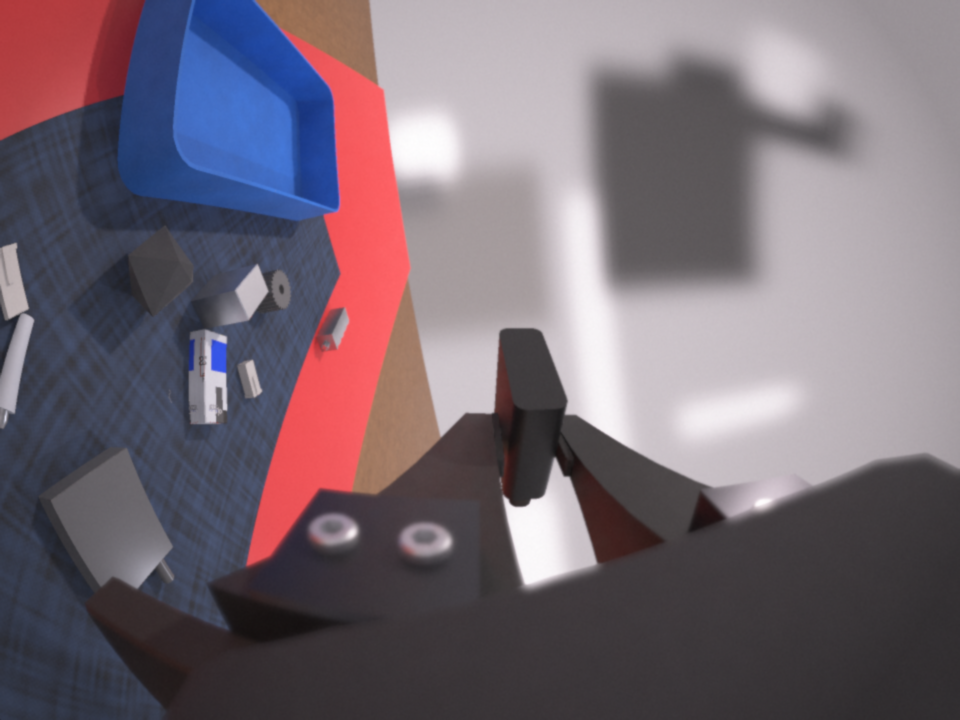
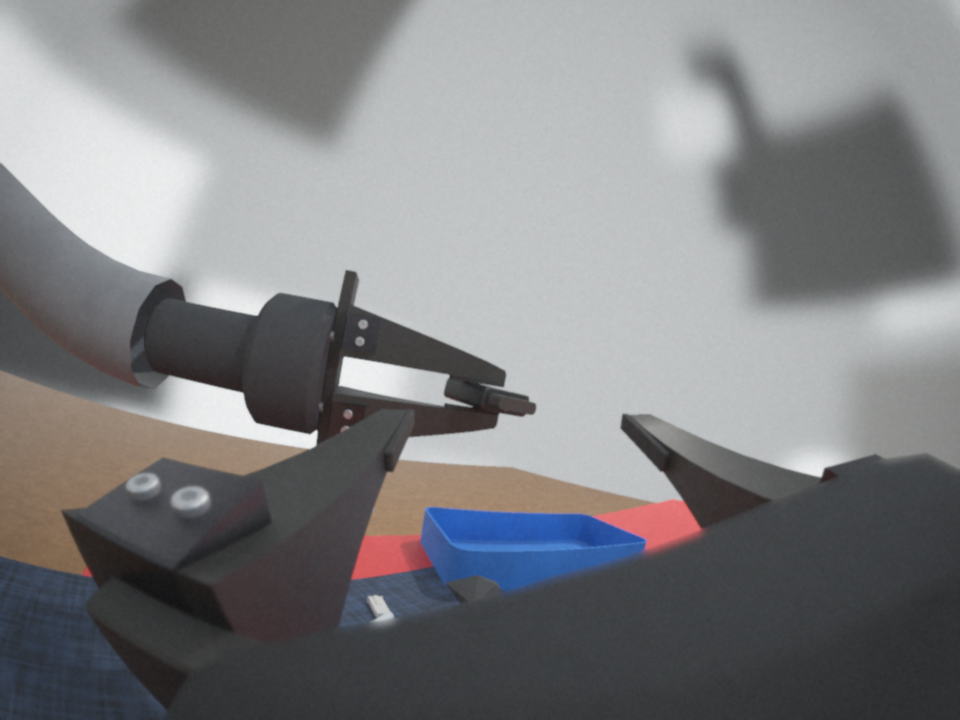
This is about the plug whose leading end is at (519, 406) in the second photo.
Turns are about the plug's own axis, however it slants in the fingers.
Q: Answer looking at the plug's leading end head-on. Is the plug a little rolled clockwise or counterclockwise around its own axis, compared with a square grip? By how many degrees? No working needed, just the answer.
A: clockwise, 4 degrees

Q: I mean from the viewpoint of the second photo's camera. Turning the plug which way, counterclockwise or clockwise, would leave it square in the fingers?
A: counterclockwise

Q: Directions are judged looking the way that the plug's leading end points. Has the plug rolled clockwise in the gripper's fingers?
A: no

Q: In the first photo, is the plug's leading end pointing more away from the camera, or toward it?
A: away

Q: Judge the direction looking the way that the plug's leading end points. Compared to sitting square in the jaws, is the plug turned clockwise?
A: no
